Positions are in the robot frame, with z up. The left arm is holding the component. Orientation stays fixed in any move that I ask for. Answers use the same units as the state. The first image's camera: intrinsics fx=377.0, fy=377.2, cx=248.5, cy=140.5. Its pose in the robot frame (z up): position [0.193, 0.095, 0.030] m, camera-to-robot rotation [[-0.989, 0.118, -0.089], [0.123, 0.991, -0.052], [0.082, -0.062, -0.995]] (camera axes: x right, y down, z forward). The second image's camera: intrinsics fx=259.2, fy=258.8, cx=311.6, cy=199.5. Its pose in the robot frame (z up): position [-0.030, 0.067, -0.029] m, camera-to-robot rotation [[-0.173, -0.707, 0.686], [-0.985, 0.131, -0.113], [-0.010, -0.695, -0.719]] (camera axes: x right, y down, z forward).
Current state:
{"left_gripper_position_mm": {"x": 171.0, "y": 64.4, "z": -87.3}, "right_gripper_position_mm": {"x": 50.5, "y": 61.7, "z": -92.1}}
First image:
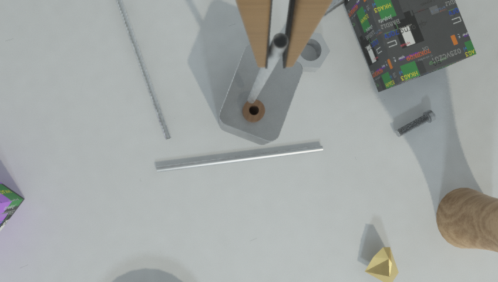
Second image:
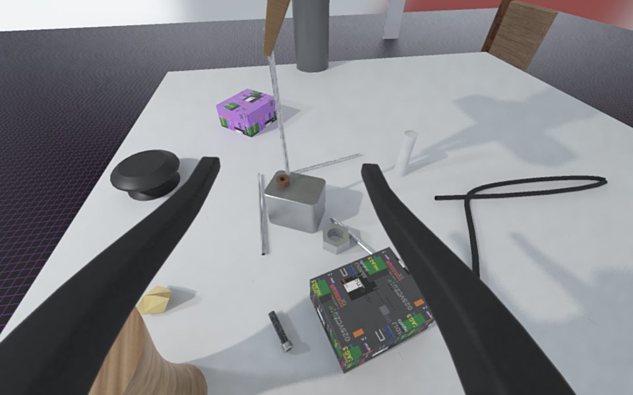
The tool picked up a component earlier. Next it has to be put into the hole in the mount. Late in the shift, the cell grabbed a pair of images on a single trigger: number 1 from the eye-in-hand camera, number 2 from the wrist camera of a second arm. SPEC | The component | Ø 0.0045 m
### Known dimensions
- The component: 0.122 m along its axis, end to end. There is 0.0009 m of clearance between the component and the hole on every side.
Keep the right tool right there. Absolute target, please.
{"x": 50.5, "y": 61.7, "z": -92.1}
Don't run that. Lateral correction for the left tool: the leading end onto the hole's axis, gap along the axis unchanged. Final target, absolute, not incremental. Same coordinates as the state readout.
{"x": 169.6, "y": 70.3, "z": -87.3}
